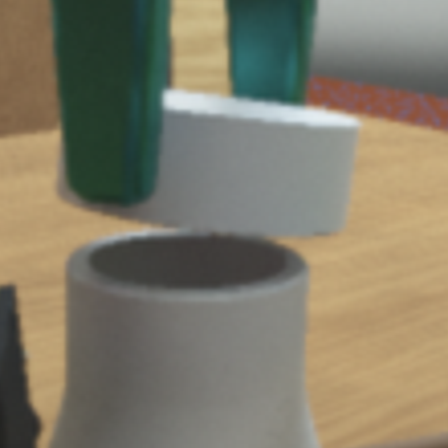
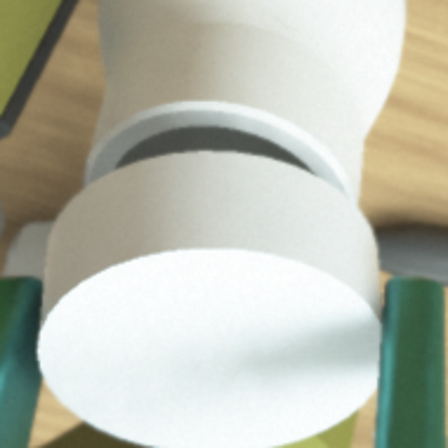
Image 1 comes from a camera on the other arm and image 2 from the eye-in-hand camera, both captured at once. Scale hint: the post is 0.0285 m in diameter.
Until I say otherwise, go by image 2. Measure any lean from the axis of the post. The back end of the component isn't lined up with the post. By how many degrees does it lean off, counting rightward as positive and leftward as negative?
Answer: +8°

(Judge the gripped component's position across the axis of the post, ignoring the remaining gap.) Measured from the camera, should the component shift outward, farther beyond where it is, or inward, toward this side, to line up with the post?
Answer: Inward

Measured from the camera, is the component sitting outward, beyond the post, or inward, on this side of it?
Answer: Outward
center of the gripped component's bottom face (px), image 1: (200, 208)
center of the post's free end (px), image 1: (187, 259)
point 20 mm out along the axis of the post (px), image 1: (190, 87)
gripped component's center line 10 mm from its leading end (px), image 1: (210, 121)
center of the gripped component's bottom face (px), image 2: (215, 267)
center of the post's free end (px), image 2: (220, 212)
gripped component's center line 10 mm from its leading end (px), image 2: (215, 345)
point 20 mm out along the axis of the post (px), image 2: (195, 363)
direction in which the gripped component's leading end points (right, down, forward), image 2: [-0.08, -0.83, 0.55]
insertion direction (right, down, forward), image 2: [0.04, -0.81, 0.58]
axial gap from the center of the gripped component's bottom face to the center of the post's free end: 6.3 mm
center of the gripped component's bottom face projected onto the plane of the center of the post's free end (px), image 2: (222, 222)
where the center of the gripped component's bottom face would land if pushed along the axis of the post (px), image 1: (199, 261)
